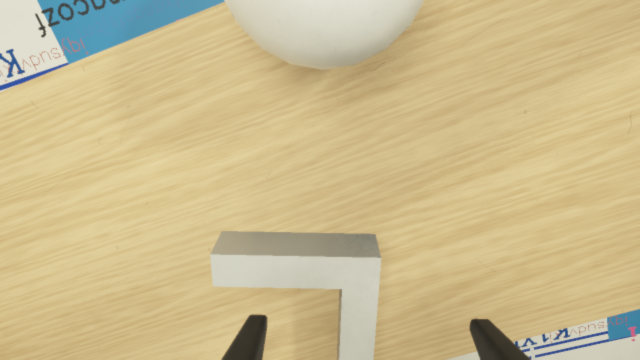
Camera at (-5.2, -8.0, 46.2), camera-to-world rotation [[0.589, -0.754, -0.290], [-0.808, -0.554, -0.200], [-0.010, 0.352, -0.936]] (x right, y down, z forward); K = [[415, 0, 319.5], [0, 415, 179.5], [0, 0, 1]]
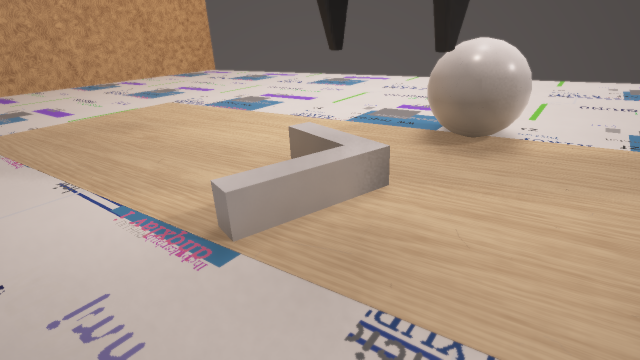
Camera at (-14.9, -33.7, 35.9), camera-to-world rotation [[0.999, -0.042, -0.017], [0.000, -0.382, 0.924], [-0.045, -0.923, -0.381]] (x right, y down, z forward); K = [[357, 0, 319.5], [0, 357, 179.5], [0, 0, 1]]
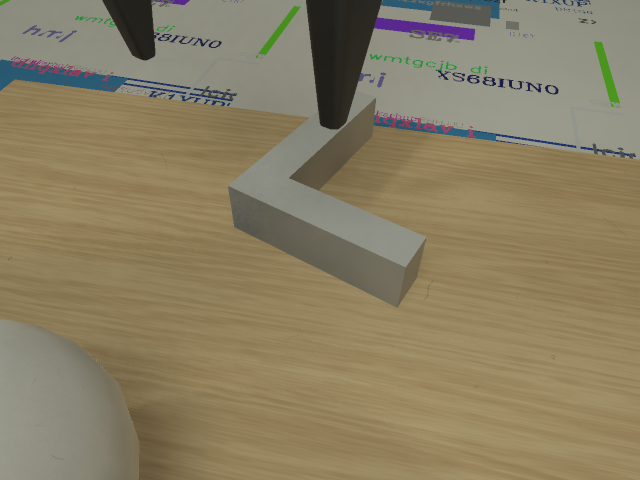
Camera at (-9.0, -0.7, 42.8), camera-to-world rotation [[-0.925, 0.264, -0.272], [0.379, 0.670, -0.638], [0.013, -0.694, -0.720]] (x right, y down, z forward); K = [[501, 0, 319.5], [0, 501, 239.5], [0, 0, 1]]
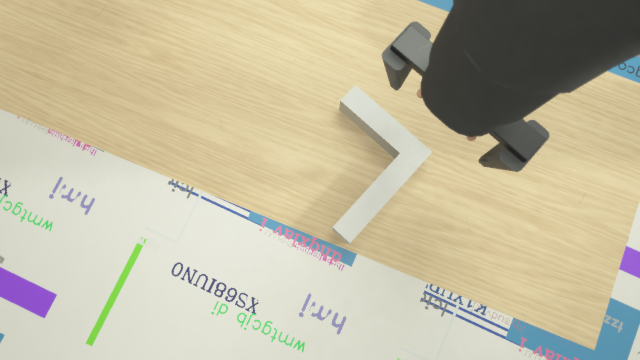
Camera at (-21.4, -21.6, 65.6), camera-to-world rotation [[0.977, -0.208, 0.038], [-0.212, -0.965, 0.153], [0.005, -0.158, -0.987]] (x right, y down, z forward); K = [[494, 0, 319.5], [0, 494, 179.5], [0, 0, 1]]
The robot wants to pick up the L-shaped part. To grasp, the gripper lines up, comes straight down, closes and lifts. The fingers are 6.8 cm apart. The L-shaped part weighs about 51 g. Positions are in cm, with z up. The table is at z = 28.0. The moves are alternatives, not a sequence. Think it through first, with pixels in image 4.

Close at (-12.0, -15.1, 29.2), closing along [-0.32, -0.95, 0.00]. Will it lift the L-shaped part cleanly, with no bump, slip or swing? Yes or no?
Open fingertips: (417, 192) and (424, 104)
Their height above the table: 1.2 cm
Way in: clear.
The fingers overlap it by 1.0 cm from their tips.
They meet a corner or a slope.
That's too steep for friction to hold.
Answer: No

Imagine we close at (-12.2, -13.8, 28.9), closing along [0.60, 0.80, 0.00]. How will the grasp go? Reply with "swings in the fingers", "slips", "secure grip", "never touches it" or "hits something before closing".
Open fingertips: (395, 172) and (430, 94)
Their height above the table: 0.9 cm
Way in: a finger hits the L-shaped part at (393, 175).
Answer: hits something before closing

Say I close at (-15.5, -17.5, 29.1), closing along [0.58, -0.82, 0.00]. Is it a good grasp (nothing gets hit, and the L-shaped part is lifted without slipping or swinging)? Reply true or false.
Open fingertips: (349, 157) and (417, 218)
Their height above the table: 1.1 cm
Way in: clear.
The fingers overlap it by 1.1 cm from their tips.
Width at the pads: 1.6 cm
Once gripped, the pads press on it head-on.
Weight: about 51 g
Center of mass: (379, 163), 1.9 cm horizontally from the middle of where it's gripped
The pads can hold that.
Answer: true

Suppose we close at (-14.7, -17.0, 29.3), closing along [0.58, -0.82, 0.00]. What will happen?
Open fingertips: (357, 148) and (426, 209)
Their height above the table: 1.3 cm
Way in: clear.
The fingers overlap it by 1.0 cm from their tips.
Width at the pads: 1.6 cm
Once gripped, the pads press on it head-on.
Weight: about 51 g
Center of mass: (379, 163), 1.5 cm horizontally from the middle of where it's gripped
The pads can hold that.
Answer: It's held firmly, and lifts cleanly.

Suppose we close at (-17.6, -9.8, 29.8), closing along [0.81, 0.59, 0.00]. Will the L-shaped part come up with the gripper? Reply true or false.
Open fingertips: (302, 126) and (362, 62)
Their height above the table: 1.8 cm
Way in: clear.
Between the pads: nothing. They close 0.5 cm to the side of it.
Answer: false

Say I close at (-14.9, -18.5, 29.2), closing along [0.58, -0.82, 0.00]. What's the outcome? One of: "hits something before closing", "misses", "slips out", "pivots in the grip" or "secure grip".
Open fingertips: (359, 168) and (428, 230)
Their height above the table: 1.2 cm
Way in: clear.
The fingers overlap it by 1.1 cm from their tips.
Width at the pads: 1.7 cm
Once gripped, the pads press on it about 5° from head-on.
Weight: about 51 g
Center of mass: (379, 163), 2.0 cm horizontally from the middle of where it's gripped
The pads can hold that.
Answer: secure grip
